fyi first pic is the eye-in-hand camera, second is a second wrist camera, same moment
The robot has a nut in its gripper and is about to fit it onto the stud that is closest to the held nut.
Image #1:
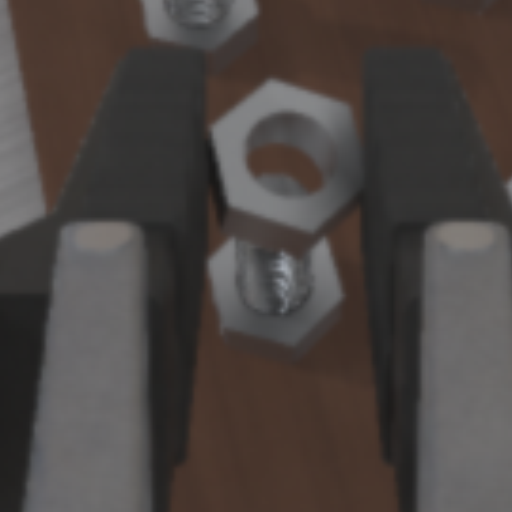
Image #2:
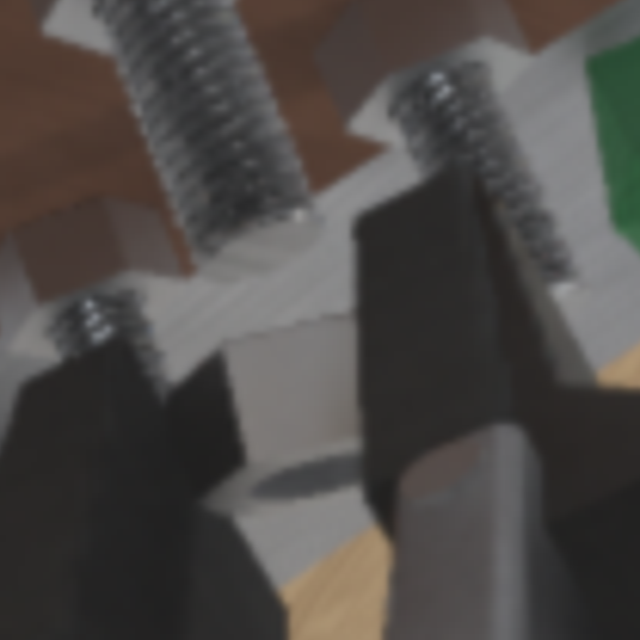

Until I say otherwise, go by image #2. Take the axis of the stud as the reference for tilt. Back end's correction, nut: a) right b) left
a
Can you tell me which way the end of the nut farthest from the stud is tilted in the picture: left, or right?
Left
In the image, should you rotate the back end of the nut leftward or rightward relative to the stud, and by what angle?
Rightward, 8°
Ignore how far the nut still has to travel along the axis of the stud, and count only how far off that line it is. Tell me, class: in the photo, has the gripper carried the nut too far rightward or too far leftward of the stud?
It has carried it too far leftward.
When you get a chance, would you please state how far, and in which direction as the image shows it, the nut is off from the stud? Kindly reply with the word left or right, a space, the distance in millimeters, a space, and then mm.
left 0.8 mm
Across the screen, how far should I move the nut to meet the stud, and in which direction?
0.8 mm to the right
